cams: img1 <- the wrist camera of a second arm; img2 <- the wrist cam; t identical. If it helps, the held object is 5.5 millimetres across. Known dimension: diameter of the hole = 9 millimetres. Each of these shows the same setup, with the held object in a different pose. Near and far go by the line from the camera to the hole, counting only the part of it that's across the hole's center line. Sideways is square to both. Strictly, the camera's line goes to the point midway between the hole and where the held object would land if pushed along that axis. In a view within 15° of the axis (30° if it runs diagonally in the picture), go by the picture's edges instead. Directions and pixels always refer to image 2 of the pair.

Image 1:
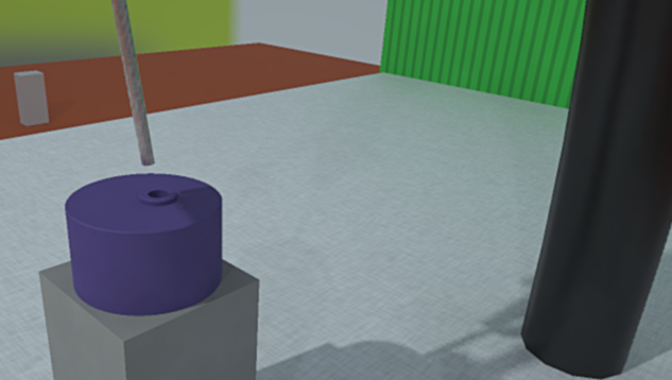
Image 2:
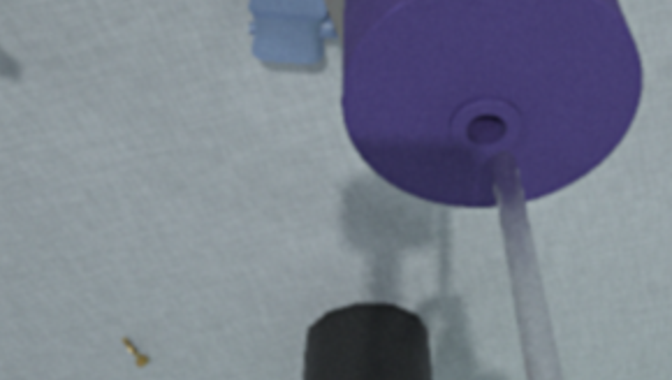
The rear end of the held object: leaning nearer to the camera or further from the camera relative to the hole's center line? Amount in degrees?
Nearer, 8°
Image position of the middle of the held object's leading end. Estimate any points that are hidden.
(503, 161)
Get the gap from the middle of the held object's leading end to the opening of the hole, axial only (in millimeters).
13.8 mm

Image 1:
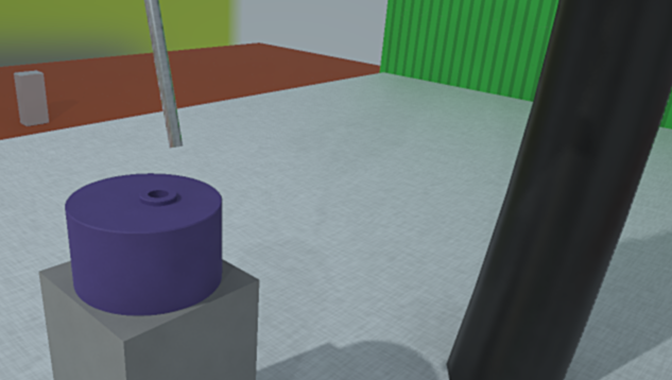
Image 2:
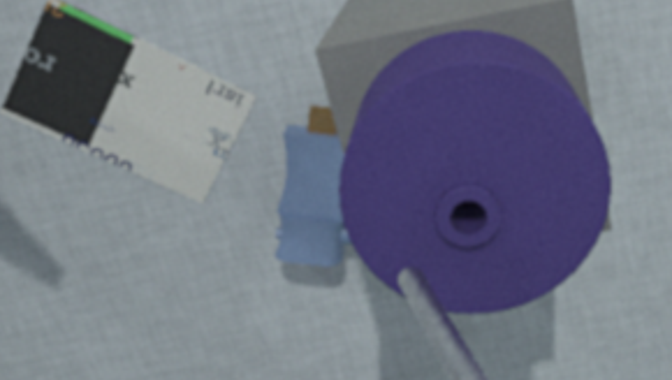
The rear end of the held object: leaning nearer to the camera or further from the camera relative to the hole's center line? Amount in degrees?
Nearer, 2°
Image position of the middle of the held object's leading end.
(411, 278)
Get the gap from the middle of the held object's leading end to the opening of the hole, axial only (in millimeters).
24.6 mm

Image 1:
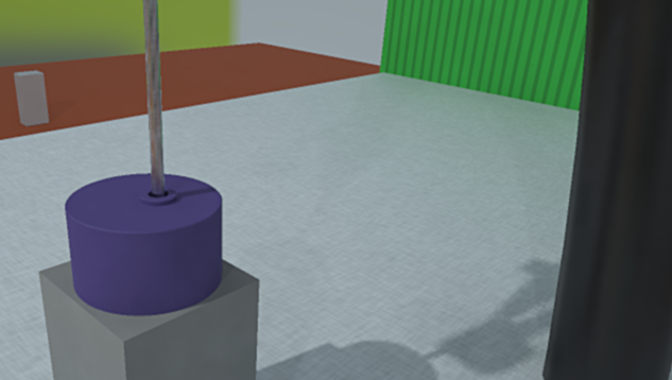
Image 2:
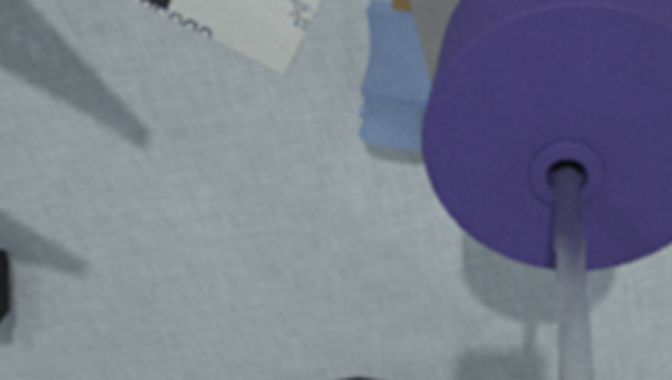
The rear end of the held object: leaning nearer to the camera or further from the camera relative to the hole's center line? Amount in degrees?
0°
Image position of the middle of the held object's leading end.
(566, 179)
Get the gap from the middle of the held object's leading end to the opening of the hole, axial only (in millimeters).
1.0 mm

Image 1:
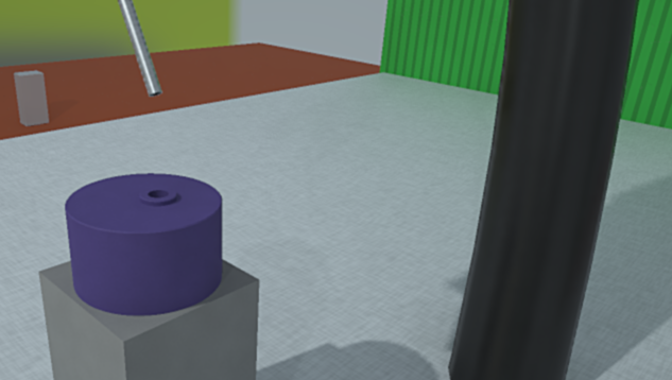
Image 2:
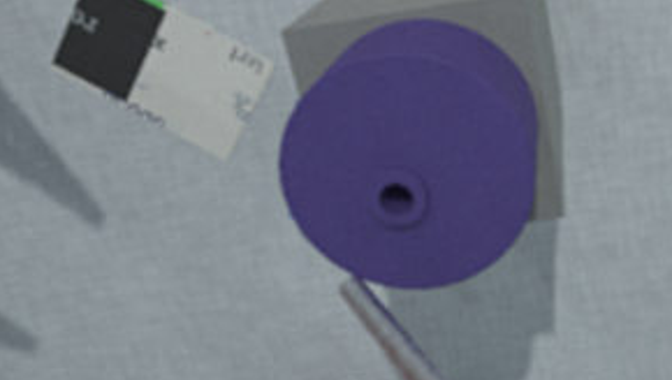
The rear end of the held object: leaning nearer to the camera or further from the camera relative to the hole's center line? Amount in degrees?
Nearer, 17°
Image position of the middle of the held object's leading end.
(352, 288)
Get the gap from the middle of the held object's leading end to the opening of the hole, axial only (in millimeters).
43.6 mm
